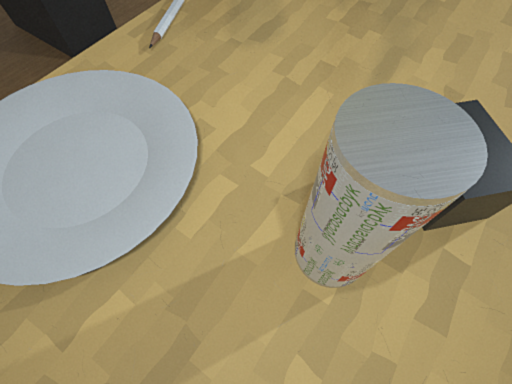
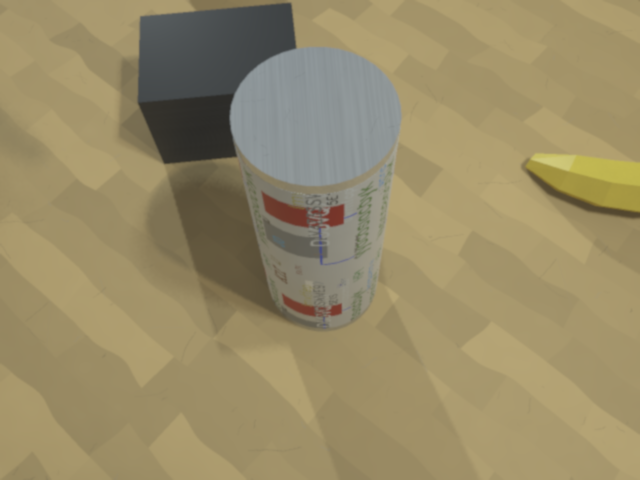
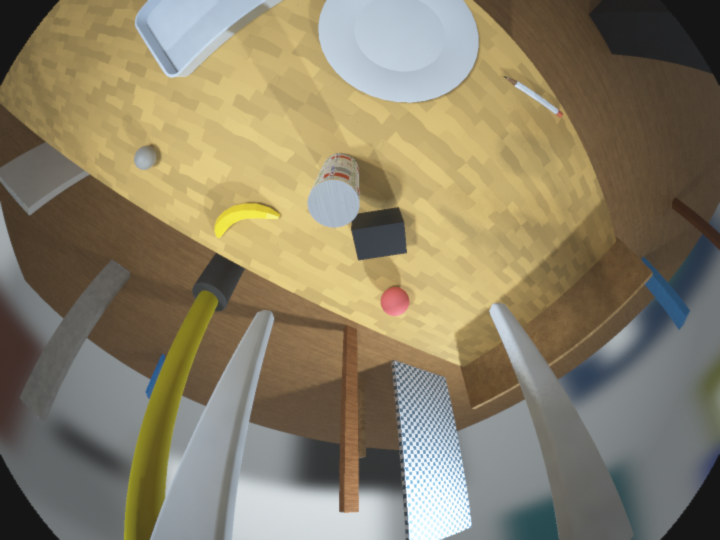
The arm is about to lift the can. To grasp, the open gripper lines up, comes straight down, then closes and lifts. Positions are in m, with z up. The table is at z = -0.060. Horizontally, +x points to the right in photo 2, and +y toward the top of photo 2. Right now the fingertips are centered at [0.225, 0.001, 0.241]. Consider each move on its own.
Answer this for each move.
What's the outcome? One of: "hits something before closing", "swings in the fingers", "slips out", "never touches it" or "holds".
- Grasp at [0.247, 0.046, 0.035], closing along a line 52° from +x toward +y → slips out
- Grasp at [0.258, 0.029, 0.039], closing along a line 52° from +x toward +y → holds
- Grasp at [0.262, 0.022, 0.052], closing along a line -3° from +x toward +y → holds
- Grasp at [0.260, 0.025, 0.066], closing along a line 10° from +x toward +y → holds
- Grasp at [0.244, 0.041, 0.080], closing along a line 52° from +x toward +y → never touches it
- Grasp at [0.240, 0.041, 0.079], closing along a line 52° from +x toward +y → never touches it
